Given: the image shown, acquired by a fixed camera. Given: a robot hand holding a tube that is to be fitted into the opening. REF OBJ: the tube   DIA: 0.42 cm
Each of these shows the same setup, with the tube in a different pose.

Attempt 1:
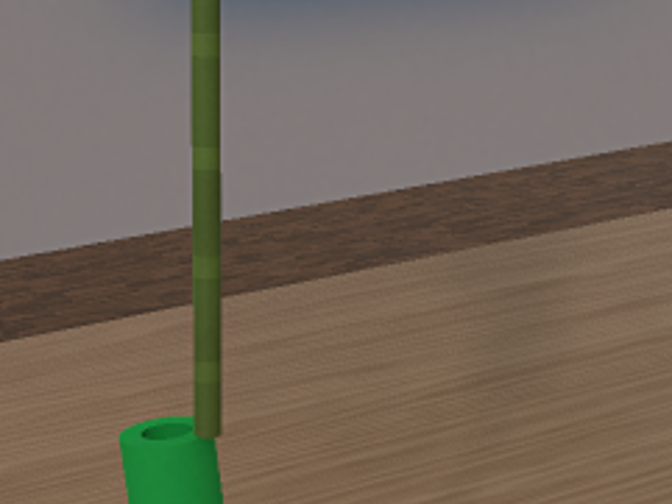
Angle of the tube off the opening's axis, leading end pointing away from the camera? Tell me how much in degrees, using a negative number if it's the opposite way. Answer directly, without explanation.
-1
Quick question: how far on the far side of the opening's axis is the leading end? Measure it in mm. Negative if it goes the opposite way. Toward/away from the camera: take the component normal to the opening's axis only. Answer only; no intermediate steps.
-5.4
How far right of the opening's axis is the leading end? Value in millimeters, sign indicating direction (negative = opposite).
6.3
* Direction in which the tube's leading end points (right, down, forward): [-0.03, 0.95, 0.31]

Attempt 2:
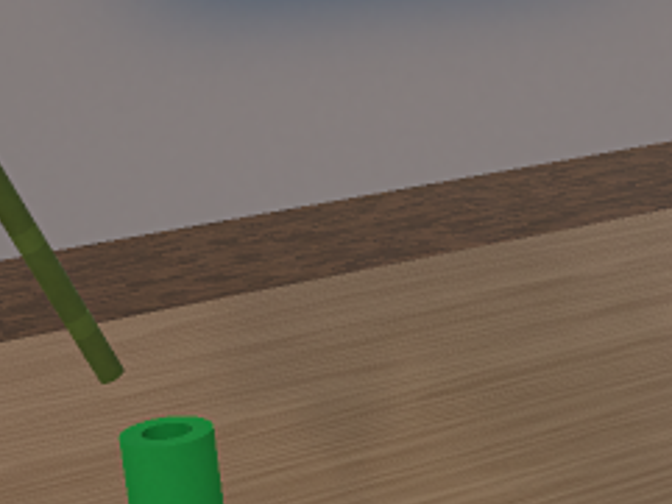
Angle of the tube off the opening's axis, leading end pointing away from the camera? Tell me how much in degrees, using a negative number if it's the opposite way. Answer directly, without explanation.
16
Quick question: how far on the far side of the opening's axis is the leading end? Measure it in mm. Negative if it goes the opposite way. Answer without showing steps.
-2.0
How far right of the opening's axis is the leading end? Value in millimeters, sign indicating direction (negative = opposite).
-7.0
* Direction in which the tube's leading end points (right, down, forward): [0.35, 0.72, 0.61]

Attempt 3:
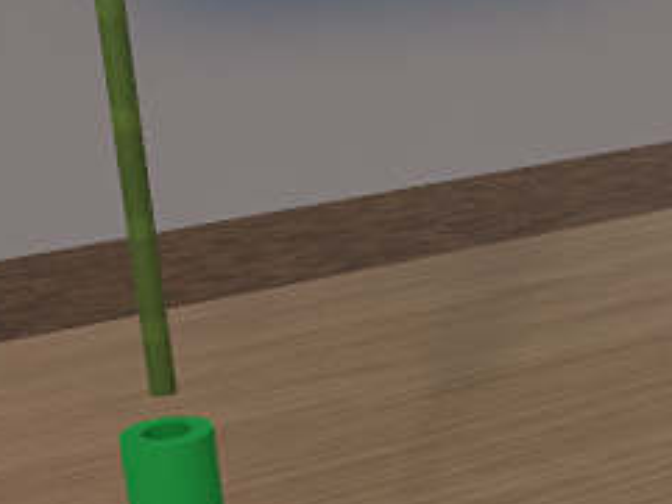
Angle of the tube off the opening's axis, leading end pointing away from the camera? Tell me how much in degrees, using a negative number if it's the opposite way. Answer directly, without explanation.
0
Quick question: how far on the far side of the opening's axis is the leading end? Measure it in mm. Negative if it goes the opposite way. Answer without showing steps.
0.2
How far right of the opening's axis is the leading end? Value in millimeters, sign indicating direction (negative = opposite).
0.4
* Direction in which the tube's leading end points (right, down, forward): [0.08, 0.94, 0.34]

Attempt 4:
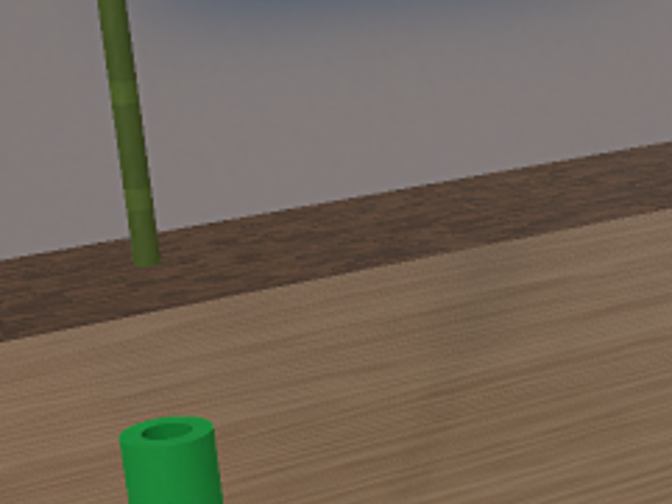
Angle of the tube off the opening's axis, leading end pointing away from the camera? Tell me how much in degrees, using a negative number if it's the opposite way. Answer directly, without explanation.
0
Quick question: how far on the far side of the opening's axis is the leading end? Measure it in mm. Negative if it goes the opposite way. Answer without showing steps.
6.3
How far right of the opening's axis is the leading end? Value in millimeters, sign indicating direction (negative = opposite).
0.7
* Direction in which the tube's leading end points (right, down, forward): [0.08, 0.94, 0.34]

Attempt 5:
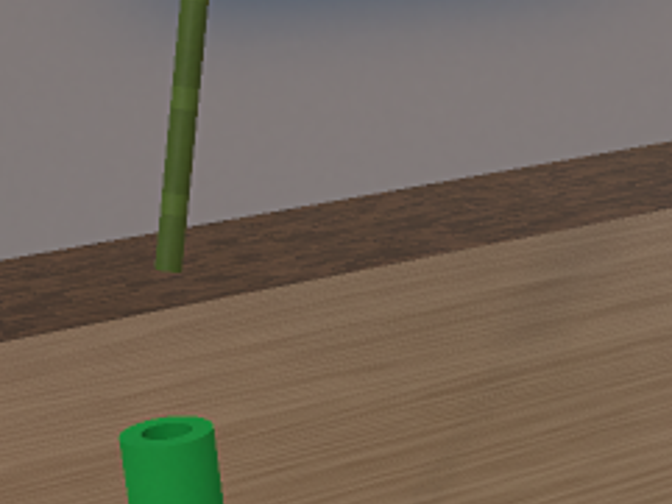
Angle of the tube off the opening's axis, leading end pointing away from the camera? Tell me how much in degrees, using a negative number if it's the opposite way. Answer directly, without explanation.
-5
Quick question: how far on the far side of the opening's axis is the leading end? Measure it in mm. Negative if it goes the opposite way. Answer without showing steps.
6.3
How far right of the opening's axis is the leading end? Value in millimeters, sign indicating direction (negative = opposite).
3.7
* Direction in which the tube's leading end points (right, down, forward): [-0.13, 0.97, 0.22]

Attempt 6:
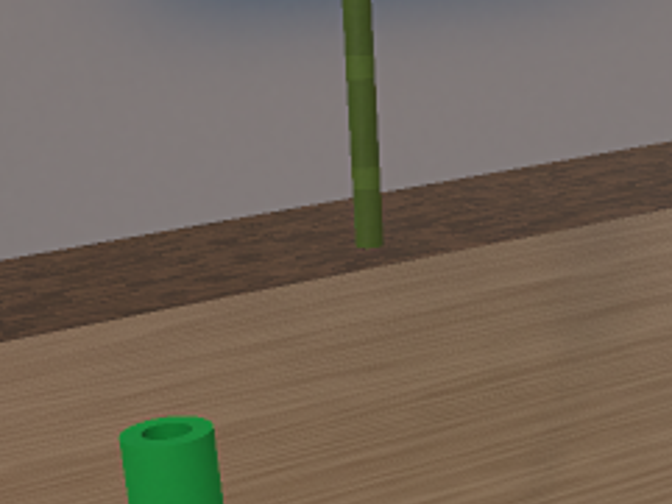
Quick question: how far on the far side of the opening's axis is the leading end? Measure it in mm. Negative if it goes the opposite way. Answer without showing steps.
-4.5
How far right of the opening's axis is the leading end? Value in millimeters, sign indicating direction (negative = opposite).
33.9
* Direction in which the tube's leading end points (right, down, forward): [0.05, 0.94, 0.34]

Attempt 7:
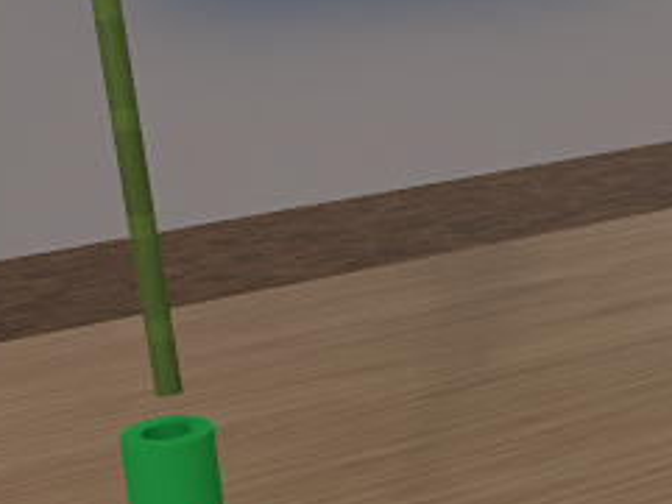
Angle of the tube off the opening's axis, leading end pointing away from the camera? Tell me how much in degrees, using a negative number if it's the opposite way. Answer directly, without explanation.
-3
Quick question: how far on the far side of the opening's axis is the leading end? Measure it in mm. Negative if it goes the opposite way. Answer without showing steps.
0.6
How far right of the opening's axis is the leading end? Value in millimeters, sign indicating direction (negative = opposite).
1.3
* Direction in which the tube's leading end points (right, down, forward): [0.11, 0.95, 0.29]

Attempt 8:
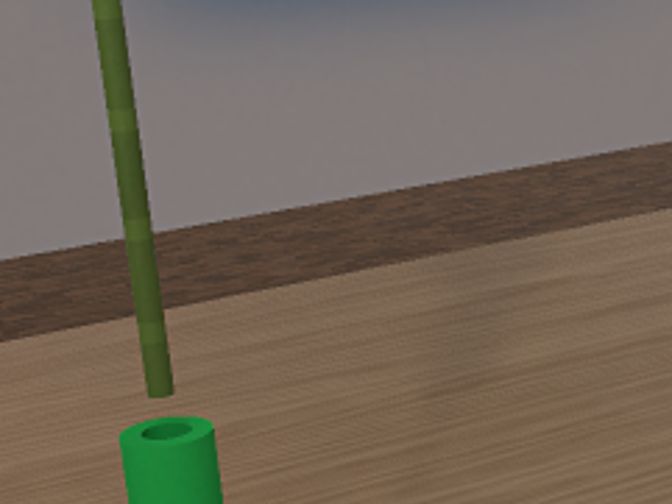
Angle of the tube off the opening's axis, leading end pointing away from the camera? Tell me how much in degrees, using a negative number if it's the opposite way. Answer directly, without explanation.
0
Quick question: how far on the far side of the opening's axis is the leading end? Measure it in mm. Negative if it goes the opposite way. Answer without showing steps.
0.0
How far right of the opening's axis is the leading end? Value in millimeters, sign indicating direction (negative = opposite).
0.0
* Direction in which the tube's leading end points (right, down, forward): [0.08, 0.94, 0.34]
